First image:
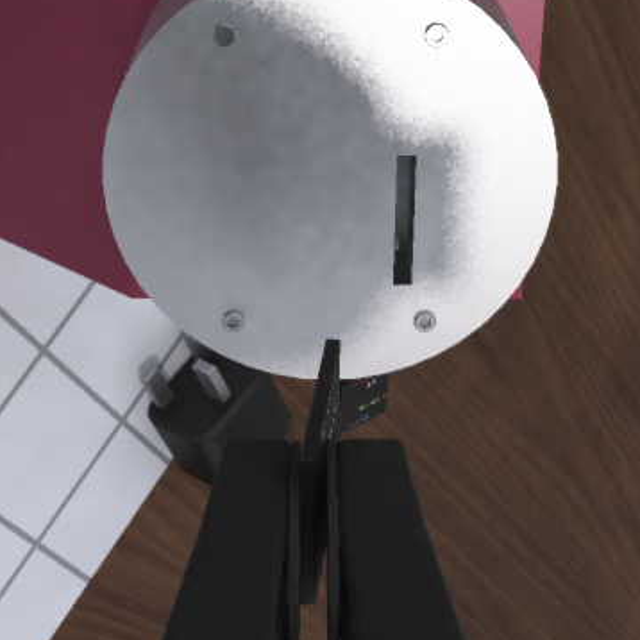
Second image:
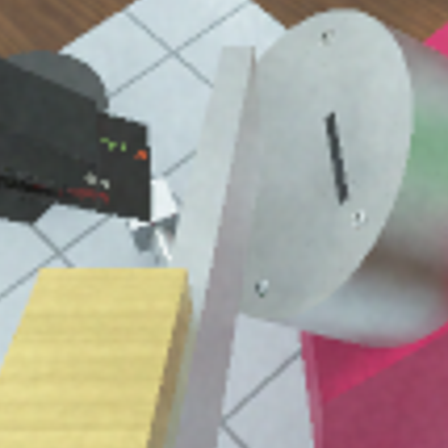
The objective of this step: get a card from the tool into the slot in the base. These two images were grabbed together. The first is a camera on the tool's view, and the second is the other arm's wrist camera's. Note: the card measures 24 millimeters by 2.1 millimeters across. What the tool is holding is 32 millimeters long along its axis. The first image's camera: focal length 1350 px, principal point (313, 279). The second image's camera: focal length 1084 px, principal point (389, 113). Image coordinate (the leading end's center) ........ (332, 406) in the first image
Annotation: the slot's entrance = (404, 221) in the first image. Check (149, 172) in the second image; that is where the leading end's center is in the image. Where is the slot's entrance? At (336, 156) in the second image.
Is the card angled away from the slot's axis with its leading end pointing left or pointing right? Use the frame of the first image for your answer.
Right
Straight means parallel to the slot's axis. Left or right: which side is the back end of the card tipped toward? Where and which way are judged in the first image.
Left
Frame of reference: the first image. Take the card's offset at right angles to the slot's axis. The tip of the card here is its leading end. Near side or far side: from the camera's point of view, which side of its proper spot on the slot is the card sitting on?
Far side
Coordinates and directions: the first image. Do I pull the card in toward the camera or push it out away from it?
Pull it in toward the camera, 10 mm.
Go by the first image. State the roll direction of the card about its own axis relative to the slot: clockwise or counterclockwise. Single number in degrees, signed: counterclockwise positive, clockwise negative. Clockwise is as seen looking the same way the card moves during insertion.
0.0
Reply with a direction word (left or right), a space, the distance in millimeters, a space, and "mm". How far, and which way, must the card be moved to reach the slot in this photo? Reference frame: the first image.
right 14 mm
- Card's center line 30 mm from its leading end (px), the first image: (309, 525)
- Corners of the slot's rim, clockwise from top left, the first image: (396, 155), (416, 155), (411, 284), (393, 284)
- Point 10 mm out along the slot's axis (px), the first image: (408, 245)
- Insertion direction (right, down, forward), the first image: [0.00, -0.44, 0.90]
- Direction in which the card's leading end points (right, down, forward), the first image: [0.12, -0.45, 0.89]
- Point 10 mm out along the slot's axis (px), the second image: (304, 144)
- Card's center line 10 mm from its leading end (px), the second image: (105, 162)
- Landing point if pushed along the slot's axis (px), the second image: (306, 223)
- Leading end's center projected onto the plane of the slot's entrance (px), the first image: (329, 278)
